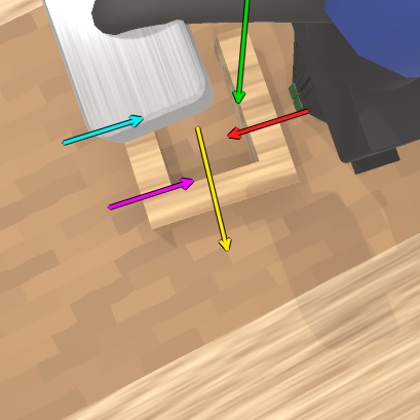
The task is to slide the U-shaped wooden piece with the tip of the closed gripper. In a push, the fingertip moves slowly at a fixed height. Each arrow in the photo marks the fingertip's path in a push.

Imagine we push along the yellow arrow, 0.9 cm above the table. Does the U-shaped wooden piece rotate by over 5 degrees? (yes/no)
no
